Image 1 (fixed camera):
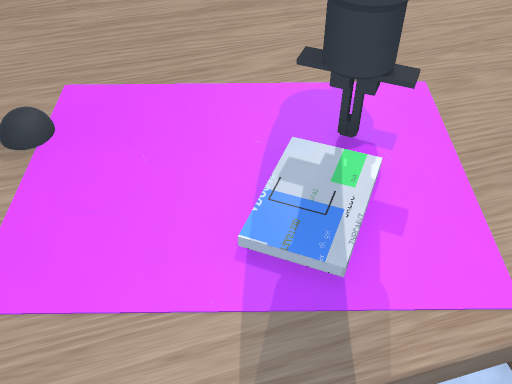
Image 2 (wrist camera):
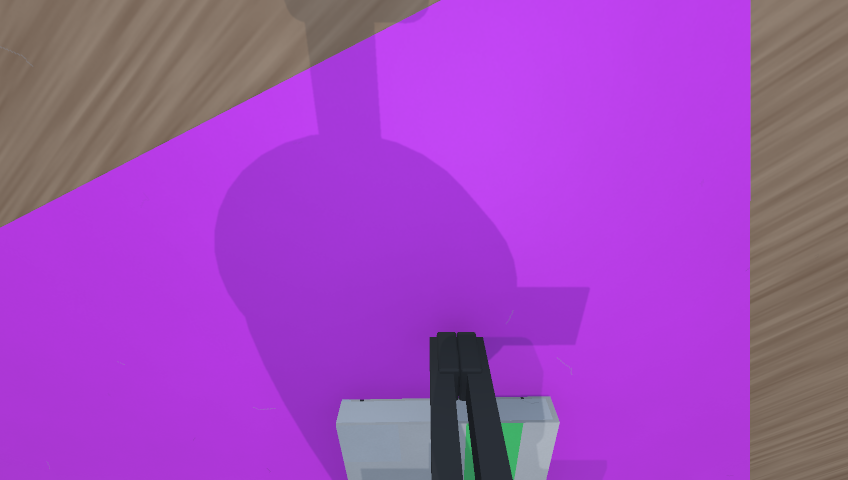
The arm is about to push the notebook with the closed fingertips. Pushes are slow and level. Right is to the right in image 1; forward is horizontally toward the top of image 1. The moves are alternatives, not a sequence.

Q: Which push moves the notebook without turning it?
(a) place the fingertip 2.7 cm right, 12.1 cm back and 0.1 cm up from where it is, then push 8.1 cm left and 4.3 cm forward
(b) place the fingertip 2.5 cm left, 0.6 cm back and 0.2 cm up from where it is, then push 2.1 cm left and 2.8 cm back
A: (a)
